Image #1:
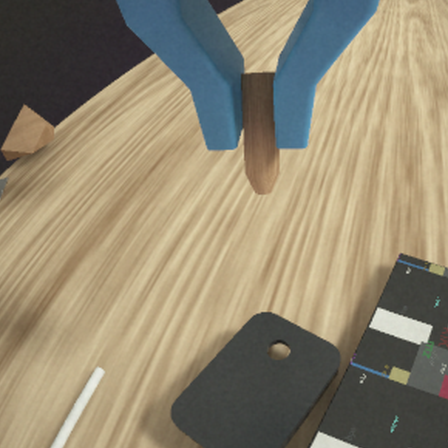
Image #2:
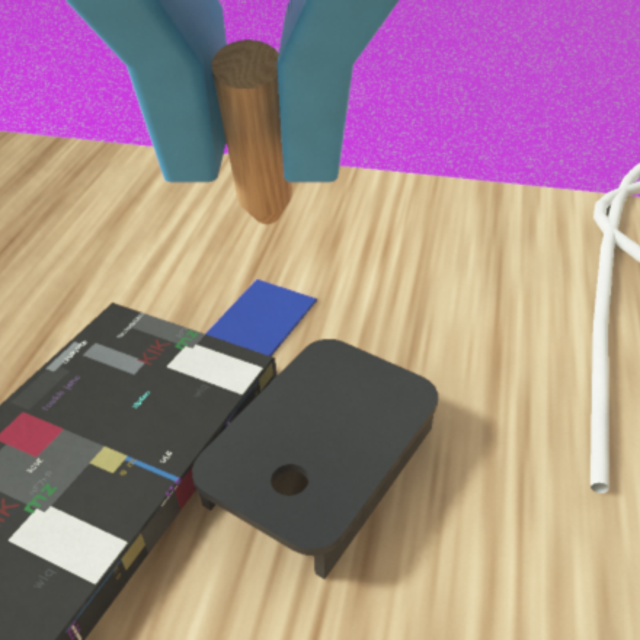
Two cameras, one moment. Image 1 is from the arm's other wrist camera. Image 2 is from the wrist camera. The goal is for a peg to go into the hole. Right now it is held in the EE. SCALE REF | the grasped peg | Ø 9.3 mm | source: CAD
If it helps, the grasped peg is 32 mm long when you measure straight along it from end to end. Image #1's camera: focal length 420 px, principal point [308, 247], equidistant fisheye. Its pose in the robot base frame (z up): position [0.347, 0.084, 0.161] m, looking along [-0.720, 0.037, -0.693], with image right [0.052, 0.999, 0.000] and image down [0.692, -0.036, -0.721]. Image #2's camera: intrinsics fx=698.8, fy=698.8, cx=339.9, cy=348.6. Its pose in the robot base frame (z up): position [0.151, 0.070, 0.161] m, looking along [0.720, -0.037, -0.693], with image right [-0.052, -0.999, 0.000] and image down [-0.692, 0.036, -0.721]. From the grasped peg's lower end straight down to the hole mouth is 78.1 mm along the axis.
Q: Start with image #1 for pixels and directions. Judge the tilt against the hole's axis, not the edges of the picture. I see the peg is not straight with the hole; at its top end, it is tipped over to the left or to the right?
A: It is tipped to the right.

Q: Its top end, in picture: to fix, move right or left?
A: left

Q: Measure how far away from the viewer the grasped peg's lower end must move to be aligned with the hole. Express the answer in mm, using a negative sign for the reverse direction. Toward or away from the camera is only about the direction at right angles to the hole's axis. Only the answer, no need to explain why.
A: -0.1

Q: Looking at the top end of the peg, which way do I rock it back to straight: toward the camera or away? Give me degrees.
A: Toward the camera, 19°

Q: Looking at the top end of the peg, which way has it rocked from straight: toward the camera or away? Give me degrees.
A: Away from the camera, 19°

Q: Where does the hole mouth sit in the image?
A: [278, 349]

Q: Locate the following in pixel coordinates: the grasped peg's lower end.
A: [263, 192]

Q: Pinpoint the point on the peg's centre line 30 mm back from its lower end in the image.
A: [259, 79]

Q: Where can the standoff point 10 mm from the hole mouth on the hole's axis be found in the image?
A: [277, 336]

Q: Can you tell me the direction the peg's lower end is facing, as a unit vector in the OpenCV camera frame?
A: [0.01, 0.91, 0.41]

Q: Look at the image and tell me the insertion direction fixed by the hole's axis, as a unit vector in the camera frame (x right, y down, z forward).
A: [0.00, 0.72, 0.69]

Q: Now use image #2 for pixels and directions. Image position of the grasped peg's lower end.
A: [267, 213]

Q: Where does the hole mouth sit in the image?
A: [289, 479]

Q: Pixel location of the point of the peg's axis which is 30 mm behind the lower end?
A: [248, 75]

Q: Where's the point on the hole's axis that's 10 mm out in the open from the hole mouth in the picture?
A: [287, 455]

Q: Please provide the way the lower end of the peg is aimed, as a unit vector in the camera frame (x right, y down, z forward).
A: [-0.01, 0.45, 0.89]

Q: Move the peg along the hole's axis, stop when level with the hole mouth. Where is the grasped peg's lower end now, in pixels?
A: [289, 480]

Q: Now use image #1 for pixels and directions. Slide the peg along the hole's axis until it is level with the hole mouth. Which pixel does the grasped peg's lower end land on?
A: [278, 349]
